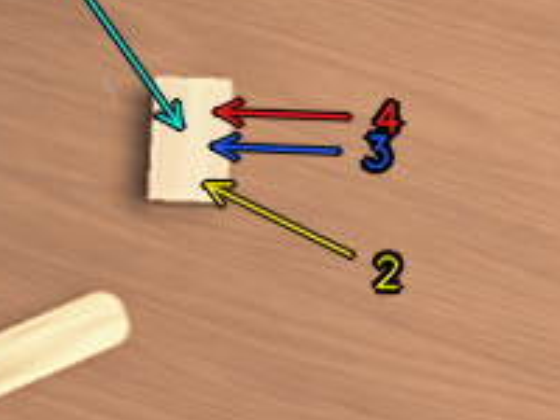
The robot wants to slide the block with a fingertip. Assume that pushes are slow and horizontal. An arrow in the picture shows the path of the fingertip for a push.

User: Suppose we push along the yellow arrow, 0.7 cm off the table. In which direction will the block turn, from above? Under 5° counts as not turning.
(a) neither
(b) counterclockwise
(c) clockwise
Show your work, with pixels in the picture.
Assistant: The push goes from (351, 255) to (206, 184).
In the picture, it goes mostly left.
The center of mass is at (192, 143).
The push's line passes below the center of mass.
Pushing left, below the center of mass, turns it clockwise.
Answer: c
